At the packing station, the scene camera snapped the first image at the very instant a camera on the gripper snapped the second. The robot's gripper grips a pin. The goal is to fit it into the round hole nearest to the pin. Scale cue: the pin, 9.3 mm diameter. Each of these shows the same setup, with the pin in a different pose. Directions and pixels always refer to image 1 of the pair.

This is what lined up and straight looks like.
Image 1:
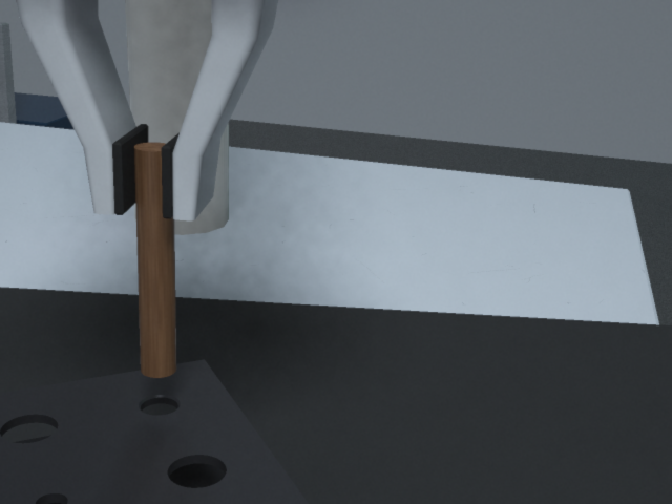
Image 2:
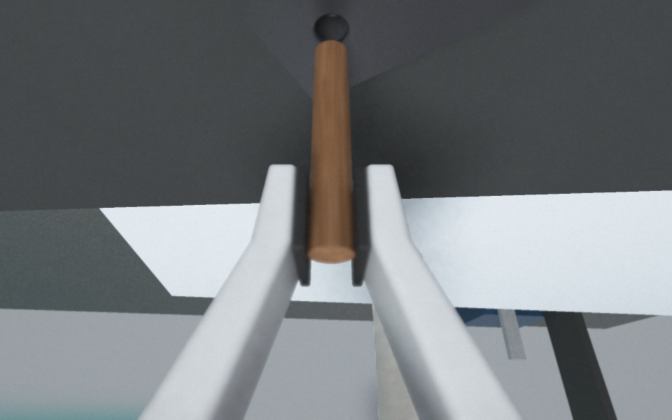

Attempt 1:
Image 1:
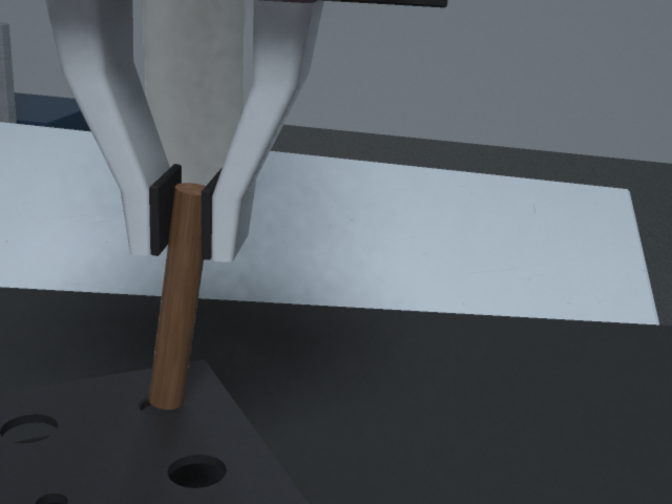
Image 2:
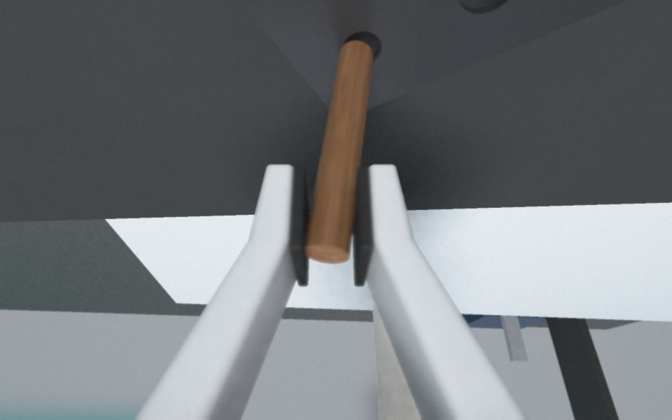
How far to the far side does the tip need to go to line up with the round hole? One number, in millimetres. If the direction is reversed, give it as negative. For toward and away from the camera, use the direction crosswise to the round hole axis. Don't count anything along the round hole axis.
-0.8
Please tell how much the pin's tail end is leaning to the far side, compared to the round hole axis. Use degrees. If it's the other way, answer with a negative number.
-2
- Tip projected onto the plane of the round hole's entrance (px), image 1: [166, 402]
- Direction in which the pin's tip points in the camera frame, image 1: [-0.18, 0.92, 0.34]

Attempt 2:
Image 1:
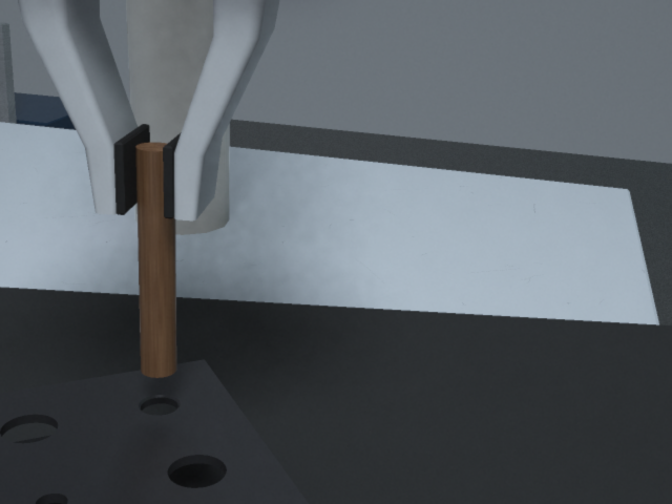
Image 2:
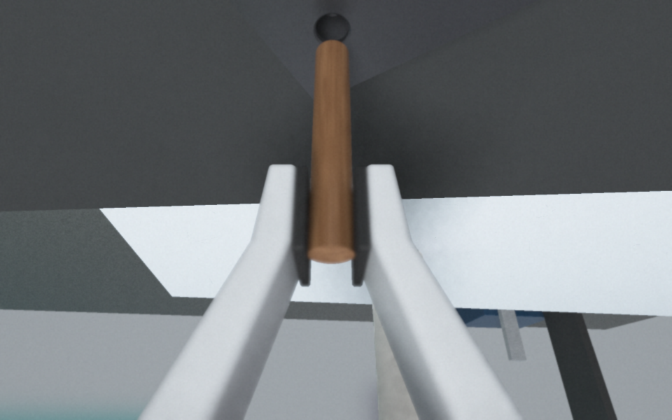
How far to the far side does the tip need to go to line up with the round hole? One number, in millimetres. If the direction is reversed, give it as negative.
-0.2
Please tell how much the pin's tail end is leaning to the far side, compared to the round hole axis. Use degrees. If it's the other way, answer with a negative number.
0
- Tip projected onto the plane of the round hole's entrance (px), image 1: [159, 404]
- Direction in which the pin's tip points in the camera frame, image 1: [-0.05, 0.94, 0.34]

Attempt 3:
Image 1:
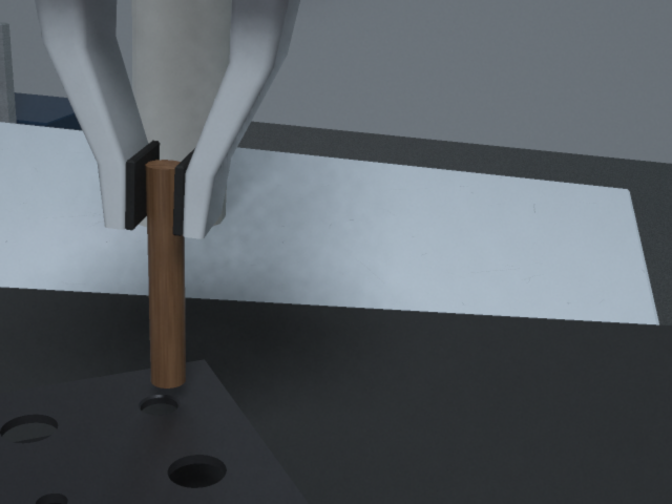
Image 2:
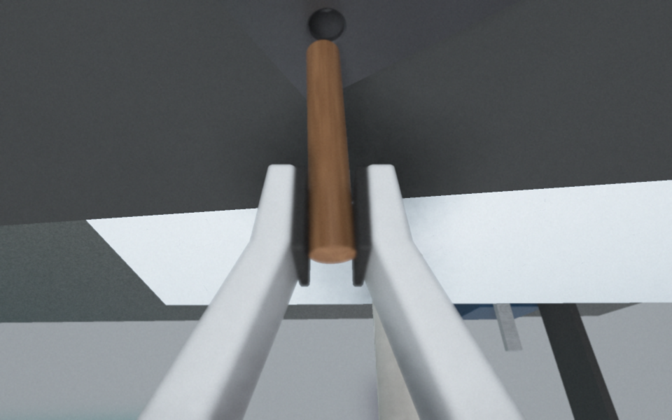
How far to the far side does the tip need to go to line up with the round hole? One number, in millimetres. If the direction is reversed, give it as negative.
-4.3
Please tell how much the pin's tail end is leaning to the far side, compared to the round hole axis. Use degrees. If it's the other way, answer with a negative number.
0
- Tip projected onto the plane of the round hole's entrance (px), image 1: [168, 396]
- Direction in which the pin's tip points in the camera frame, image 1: [-0.05, 0.94, 0.34]
